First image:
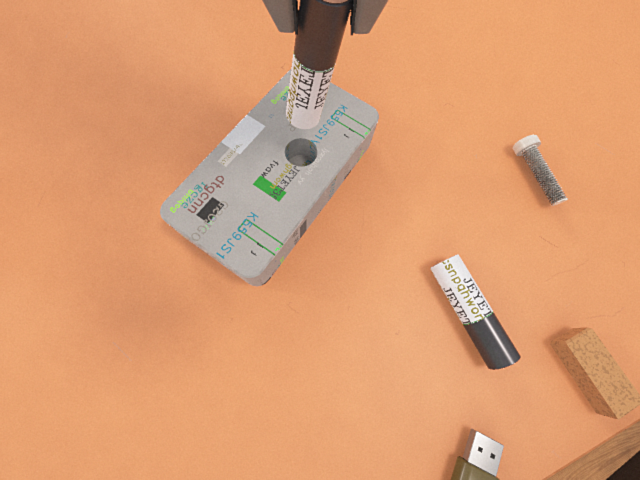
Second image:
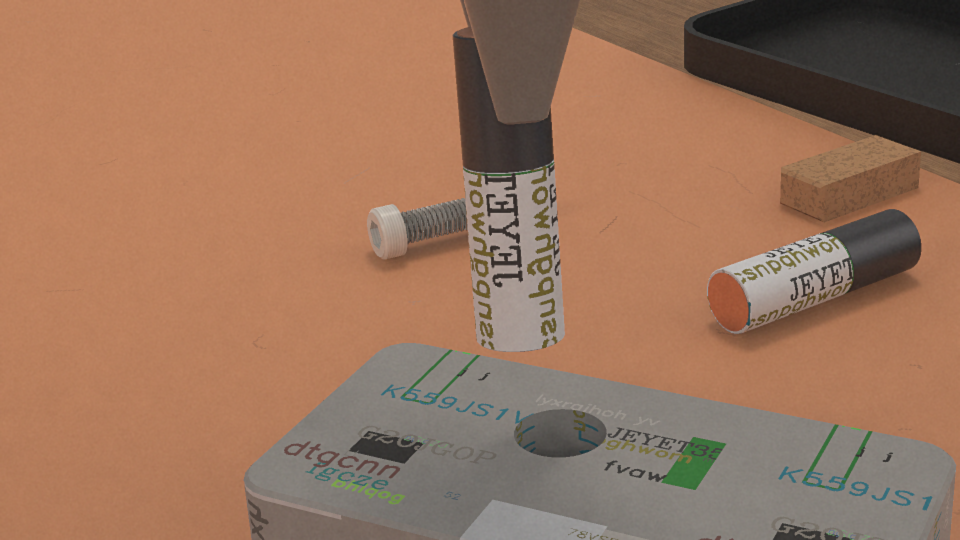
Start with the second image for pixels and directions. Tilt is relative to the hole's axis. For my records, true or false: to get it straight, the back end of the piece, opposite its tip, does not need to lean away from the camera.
True
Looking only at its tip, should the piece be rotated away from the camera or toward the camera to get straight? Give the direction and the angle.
Away from the camera, 8°
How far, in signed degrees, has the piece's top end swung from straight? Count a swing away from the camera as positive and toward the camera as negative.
+8°
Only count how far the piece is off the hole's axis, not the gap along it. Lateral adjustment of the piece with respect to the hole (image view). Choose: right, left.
Right
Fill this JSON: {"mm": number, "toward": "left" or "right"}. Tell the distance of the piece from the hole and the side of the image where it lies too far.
{"mm": 5.8, "toward": "left"}
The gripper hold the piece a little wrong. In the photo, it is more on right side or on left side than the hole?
Left side
